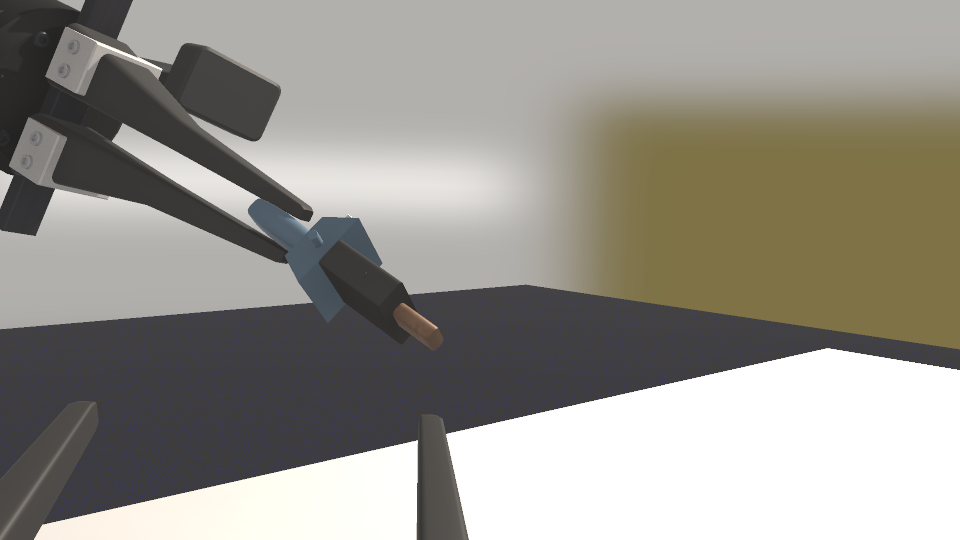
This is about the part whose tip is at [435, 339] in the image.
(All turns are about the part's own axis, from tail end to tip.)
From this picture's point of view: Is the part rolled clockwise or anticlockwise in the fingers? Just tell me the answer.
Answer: clockwise
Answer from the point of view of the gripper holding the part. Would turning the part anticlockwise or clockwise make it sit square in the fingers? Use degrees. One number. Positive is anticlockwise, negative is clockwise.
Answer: -27
